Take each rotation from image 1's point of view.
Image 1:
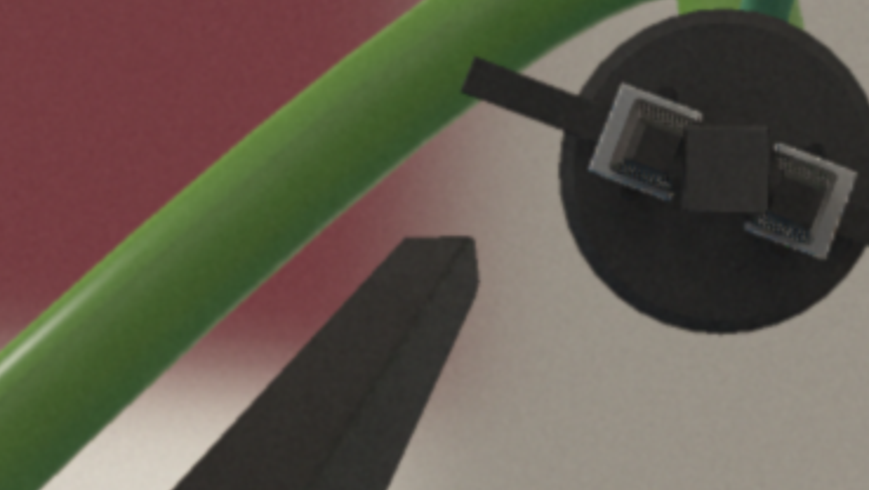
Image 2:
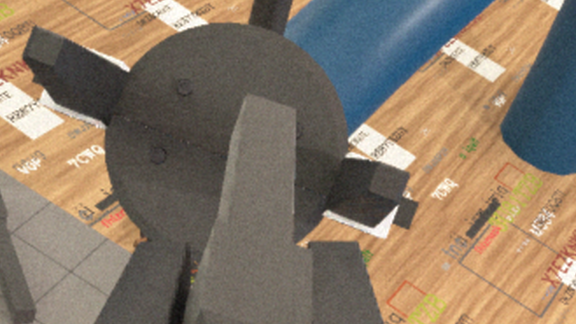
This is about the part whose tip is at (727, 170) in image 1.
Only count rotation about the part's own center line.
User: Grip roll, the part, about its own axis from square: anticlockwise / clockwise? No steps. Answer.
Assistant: Anticlockwise
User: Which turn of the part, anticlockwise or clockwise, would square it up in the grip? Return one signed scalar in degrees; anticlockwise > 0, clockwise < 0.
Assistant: -20
